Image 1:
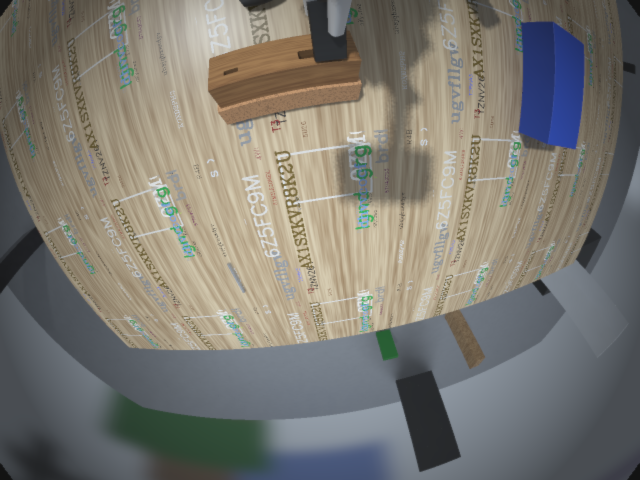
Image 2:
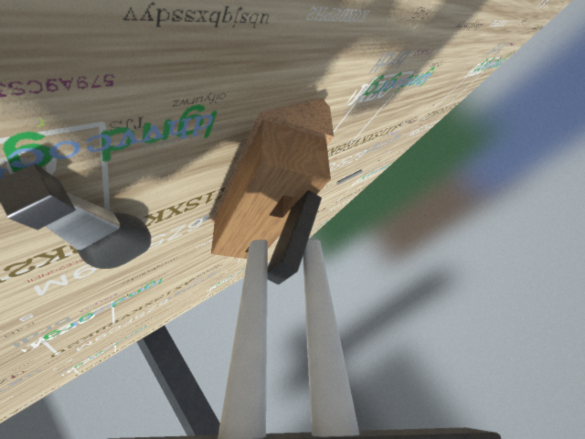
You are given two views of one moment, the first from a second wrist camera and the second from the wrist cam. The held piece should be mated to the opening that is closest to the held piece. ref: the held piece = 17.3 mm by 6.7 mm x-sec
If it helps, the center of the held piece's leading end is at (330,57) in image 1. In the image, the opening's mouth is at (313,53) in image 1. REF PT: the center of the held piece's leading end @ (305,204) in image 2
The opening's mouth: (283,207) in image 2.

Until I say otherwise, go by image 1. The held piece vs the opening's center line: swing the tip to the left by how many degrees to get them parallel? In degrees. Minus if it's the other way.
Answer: +4.2

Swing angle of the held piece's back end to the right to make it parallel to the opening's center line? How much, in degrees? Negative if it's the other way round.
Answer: +4.2

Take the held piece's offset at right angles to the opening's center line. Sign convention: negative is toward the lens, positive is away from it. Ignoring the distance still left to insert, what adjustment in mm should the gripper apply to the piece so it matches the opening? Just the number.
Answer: 5.3

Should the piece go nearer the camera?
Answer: No

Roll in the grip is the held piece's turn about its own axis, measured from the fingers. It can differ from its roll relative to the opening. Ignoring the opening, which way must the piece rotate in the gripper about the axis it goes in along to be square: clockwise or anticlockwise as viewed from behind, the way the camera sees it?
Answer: anticlockwise

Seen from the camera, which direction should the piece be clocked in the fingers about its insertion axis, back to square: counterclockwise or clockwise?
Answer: counterclockwise

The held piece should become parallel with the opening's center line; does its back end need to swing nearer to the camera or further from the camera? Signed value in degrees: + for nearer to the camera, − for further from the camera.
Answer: +19.8

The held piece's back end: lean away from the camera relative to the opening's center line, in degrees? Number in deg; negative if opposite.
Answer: +19.8
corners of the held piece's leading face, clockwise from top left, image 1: (313,57), (344,53), (347,58), (315,62)
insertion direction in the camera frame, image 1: [0.02, 0.02, 1.00]
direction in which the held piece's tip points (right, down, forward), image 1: [0.09, 0.36, 0.93]
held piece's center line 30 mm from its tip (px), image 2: (283,265)
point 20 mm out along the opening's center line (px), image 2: (283,250)
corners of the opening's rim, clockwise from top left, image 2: (283,194), (299,198), (282,218), (268,215)
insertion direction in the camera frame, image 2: [-0.02, -0.86, 0.51]
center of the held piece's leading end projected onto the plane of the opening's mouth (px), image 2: (305,201)
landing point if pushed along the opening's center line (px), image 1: (330,59)

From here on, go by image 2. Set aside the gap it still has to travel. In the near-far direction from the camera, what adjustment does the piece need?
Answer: Move it farther from the camera.

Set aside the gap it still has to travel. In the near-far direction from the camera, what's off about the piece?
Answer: It's too near the camera.

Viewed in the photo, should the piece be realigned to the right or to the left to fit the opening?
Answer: Left

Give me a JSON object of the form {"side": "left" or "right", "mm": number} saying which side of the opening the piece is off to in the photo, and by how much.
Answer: {"side": "right", "mm": 9.5}
